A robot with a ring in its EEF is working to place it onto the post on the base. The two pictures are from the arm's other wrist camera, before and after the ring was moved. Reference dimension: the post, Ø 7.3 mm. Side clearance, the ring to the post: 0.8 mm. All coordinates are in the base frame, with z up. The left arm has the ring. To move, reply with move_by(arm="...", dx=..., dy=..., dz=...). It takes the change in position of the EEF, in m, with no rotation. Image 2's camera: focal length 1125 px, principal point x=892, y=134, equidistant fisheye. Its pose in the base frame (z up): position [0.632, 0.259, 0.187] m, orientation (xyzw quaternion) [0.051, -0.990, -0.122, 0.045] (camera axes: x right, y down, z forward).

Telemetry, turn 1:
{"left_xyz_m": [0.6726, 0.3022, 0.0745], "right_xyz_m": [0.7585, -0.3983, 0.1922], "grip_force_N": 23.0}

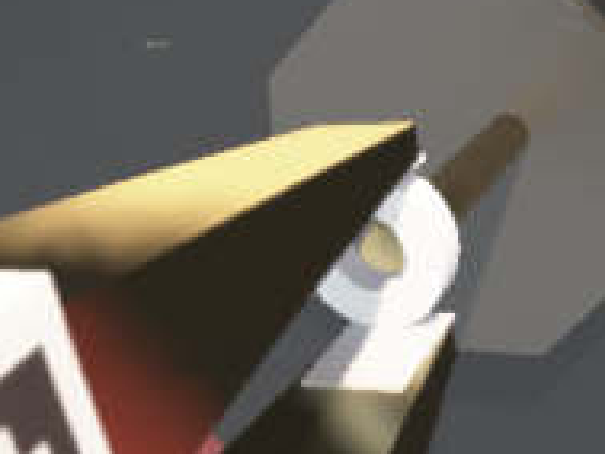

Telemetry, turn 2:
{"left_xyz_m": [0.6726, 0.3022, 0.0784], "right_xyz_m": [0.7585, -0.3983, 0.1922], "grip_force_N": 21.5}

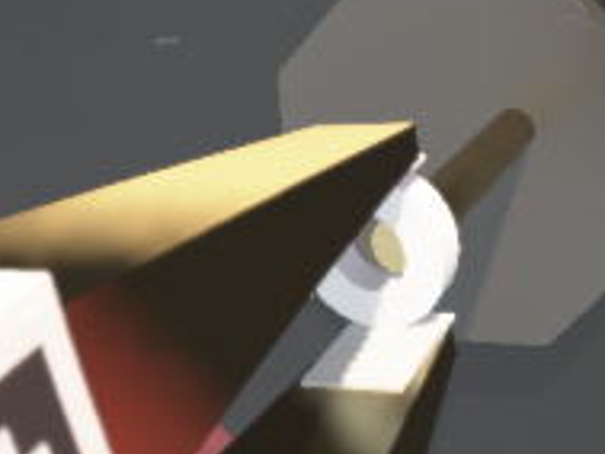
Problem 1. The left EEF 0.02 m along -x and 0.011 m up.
move_by(arm="left", dx=-0.0200, dy=0.0000, dz=0.0110)
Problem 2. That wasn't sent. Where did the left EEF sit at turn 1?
[0.6726, 0.3022, 0.0745]
